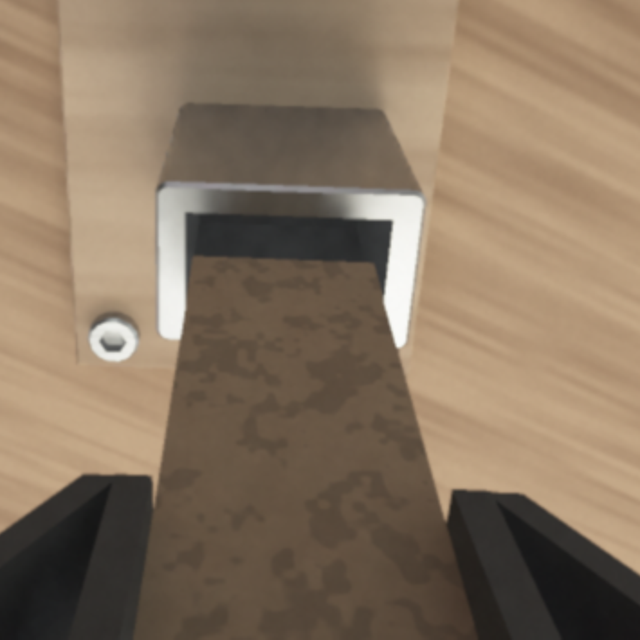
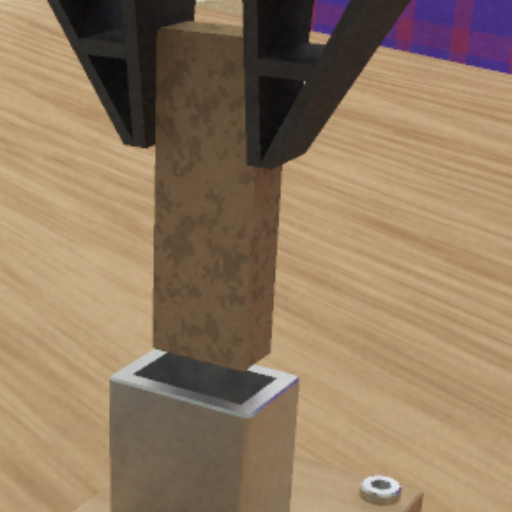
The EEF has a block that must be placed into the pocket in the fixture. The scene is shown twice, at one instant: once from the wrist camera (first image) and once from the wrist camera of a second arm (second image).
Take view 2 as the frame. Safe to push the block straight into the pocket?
Yes. It's lined up and straight, so push it straight in.
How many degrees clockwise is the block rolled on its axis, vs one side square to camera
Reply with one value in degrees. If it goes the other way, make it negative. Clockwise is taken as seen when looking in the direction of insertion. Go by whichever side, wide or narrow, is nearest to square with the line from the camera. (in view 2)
29
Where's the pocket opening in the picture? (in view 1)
(285, 270)
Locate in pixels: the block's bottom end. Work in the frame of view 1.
(280, 297)
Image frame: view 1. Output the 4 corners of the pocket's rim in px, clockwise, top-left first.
(185, 212), (394, 219), (381, 325), (184, 317)
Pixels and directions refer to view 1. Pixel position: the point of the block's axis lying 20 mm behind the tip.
(288, 443)
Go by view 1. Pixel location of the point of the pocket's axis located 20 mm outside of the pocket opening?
(294, 400)
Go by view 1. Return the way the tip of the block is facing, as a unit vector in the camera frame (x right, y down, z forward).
[0.04, -0.40, 0.92]
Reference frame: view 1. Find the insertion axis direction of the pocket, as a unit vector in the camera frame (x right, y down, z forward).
[0.04, -0.40, 0.92]
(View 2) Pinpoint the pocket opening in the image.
(204, 376)
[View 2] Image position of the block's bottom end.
(210, 352)
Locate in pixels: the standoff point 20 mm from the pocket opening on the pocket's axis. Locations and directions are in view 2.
(208, 249)
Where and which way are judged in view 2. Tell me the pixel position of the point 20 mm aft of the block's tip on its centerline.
(215, 223)
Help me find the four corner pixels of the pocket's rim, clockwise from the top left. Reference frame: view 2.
(131, 374), (170, 350), (277, 378), (241, 405)
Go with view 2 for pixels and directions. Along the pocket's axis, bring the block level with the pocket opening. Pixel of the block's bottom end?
(210, 375)
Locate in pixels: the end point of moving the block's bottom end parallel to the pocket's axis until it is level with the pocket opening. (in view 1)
(279, 277)
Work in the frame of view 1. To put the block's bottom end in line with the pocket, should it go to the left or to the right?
Right
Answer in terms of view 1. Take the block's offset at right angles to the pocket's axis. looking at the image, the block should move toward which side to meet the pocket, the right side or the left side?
the right side
